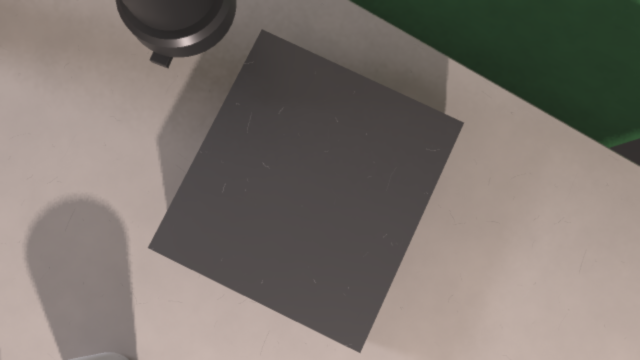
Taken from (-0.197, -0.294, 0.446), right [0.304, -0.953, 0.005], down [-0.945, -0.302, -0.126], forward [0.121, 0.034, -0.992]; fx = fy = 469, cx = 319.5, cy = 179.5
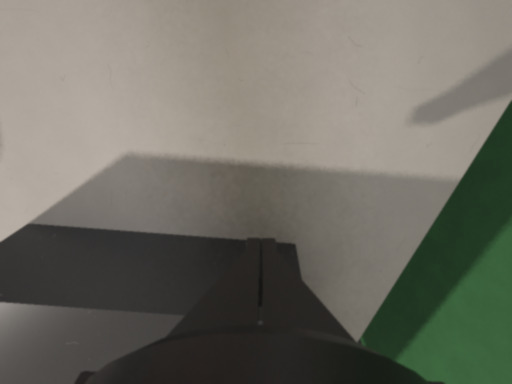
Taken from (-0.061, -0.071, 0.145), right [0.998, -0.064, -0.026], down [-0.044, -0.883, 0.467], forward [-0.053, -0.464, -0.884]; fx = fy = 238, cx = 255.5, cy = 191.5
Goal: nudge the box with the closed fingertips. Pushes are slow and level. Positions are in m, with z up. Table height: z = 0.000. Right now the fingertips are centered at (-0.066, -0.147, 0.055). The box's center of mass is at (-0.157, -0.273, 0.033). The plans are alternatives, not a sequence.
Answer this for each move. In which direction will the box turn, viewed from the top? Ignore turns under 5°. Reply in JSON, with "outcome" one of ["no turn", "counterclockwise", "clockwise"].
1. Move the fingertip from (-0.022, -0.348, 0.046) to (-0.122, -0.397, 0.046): {"outcome": "clockwise"}
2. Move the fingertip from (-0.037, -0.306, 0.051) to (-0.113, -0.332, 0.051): {"outcome": "clockwise"}
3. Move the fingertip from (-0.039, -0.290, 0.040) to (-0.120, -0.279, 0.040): {"outcome": "no turn"}
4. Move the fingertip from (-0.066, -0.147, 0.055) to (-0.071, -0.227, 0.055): {"outcome": "clockwise"}
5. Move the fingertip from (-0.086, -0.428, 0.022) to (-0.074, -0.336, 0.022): {"outcome": "counterclockwise"}
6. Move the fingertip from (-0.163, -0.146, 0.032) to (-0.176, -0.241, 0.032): {"outcome": "counterclockwise"}
